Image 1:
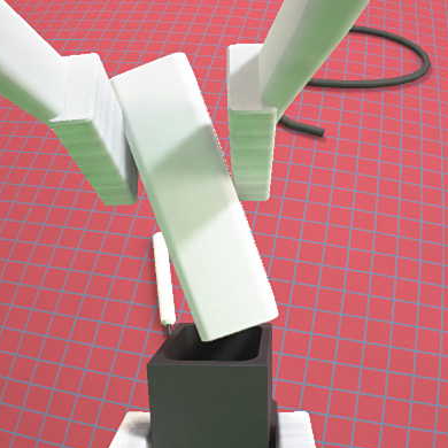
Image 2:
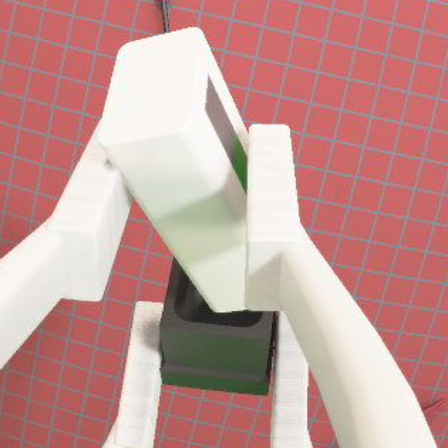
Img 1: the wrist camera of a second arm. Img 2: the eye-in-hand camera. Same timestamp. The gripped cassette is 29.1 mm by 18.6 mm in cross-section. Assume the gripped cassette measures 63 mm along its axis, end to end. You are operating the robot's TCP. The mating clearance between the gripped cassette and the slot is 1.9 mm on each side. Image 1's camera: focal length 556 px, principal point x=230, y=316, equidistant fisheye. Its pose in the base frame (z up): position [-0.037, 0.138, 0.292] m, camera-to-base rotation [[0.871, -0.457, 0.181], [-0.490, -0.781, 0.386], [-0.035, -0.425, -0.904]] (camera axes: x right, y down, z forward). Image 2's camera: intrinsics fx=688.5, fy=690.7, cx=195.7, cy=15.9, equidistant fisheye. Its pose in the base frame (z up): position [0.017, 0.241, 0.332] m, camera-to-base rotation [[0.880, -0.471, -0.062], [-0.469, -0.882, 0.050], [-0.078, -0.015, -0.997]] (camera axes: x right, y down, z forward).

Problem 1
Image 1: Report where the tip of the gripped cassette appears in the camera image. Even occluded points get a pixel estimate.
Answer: x=240, y=316

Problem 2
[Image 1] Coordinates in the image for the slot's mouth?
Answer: x=216, y=340

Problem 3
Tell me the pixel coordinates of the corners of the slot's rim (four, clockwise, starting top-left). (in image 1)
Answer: x=184, y=324, x=263, y=324, x=257, y=361, x=159, y=360

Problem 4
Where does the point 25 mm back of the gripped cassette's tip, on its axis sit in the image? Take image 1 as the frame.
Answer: x=206, y=221

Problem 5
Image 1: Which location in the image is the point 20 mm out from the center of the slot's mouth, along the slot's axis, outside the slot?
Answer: x=214, y=262

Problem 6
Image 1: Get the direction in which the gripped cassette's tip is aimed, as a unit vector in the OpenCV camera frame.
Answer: [0.34, 0.92, 0.20]

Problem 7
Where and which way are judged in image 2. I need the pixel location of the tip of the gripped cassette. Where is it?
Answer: x=248, y=259

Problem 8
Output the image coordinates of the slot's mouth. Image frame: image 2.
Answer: x=223, y=269

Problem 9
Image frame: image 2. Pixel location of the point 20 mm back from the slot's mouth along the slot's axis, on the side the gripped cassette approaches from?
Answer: x=224, y=225

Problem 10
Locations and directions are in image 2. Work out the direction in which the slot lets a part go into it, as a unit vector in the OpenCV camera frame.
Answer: [0.03, 0.79, 0.61]

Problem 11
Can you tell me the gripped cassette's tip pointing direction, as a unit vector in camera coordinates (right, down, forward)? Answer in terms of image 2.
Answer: [0.34, 0.76, 0.55]

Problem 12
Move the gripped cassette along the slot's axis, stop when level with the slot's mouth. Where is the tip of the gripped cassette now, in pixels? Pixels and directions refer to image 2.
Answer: x=247, y=272

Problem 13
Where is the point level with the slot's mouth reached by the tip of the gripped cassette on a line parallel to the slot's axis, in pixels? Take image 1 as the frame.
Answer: x=241, y=341

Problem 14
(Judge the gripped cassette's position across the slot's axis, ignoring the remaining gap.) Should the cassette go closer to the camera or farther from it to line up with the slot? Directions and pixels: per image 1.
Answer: Farther

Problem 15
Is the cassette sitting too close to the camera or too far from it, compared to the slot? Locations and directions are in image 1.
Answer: Too close

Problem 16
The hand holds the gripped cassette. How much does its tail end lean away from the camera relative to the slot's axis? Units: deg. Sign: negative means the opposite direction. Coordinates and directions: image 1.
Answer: +2

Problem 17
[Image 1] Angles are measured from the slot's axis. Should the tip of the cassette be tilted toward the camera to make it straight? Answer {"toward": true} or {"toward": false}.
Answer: {"toward": false}

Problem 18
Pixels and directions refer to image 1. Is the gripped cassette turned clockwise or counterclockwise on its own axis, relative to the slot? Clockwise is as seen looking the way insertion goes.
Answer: counterclockwise

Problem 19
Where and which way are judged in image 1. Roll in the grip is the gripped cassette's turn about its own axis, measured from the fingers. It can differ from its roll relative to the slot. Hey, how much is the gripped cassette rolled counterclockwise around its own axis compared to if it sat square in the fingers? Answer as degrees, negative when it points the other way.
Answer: 0

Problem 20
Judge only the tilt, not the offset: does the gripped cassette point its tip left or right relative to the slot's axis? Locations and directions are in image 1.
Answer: right

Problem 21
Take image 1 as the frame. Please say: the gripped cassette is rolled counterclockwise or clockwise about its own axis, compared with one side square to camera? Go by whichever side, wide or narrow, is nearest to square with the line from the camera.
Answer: clockwise
